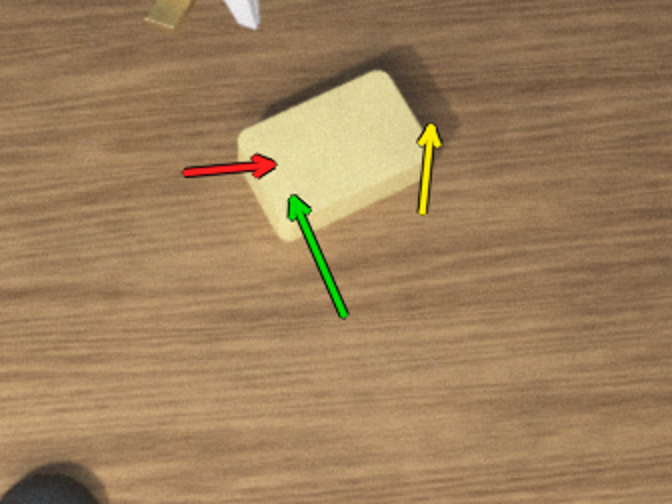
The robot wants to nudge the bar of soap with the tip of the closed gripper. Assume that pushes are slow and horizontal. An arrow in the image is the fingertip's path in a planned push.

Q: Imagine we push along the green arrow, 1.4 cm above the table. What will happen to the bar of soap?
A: It slides, and turns clockwise by about 20° (seen from above).
